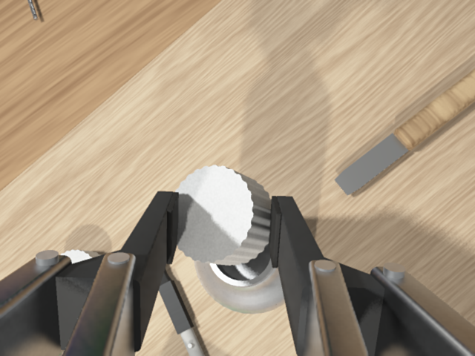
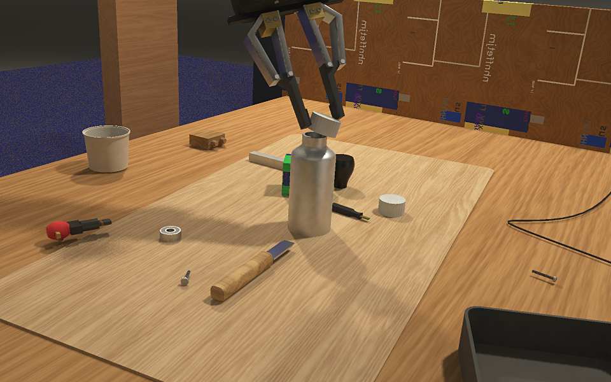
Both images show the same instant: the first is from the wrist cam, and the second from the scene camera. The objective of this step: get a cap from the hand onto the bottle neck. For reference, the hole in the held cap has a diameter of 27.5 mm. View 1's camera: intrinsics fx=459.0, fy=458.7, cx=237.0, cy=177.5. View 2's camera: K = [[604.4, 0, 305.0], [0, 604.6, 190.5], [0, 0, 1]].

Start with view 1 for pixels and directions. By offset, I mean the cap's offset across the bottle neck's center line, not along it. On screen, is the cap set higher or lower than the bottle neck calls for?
higher

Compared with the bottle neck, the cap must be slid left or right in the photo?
Right

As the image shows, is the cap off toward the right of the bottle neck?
No

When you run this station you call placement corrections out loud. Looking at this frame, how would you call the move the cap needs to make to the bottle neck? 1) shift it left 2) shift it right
2

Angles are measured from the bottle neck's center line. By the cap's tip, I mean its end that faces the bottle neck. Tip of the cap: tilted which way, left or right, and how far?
18° to the right

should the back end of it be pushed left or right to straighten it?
right
